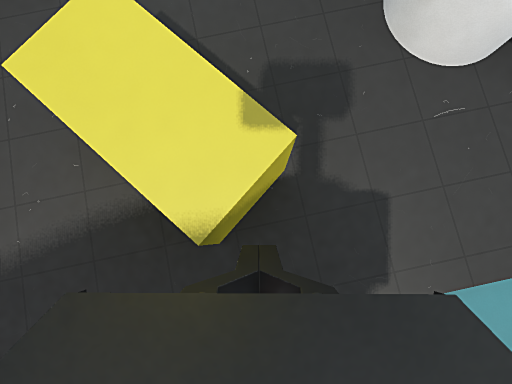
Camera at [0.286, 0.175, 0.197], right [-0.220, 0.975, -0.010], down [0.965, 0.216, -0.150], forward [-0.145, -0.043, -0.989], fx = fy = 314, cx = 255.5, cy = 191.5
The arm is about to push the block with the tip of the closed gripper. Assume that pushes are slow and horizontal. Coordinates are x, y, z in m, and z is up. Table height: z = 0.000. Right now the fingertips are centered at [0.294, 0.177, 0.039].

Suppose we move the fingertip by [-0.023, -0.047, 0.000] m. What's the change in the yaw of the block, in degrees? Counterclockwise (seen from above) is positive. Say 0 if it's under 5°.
-13

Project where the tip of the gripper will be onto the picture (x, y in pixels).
[179, 191]

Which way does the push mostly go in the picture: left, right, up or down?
left
